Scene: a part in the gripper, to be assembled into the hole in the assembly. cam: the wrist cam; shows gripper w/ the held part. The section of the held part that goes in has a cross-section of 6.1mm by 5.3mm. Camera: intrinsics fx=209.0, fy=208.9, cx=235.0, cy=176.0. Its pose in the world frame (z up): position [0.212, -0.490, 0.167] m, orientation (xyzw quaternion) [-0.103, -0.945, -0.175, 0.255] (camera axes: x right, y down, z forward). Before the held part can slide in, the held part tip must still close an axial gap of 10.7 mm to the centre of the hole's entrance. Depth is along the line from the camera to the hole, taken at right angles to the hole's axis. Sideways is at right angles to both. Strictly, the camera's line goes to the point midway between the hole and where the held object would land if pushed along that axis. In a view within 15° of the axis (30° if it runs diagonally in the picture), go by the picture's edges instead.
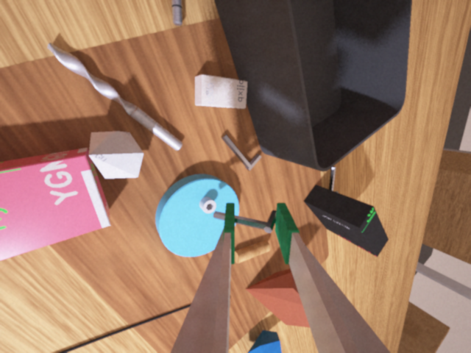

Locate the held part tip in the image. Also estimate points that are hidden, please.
(214, 214)
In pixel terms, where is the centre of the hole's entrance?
(209, 206)
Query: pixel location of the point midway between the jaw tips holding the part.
(255, 217)
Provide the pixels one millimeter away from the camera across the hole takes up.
1.0
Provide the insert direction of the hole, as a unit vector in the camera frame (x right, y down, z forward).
[-0.52, -0.28, 0.81]
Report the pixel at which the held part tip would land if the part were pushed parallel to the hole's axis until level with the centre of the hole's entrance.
(208, 209)
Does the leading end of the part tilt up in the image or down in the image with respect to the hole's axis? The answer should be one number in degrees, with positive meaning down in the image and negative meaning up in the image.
27
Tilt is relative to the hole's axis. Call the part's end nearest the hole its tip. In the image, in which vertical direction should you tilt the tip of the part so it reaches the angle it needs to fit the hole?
Up
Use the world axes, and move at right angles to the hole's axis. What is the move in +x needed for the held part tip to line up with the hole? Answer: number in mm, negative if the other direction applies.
-1.1
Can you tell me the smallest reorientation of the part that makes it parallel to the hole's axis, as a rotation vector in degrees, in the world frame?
[4, 34, 0]
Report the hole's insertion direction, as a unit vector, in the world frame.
[0.00, 0.00, -1.00]
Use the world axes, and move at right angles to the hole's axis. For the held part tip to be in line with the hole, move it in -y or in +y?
-y
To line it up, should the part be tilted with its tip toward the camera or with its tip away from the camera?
Tilt it 22° with its tip away from the camera.
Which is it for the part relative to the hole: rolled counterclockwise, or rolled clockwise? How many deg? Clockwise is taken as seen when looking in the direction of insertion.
Hard to tell from this view: probably between 6 degrees counterclockwise and 45 degrees counterclockwise. A closer look or another angle would help.
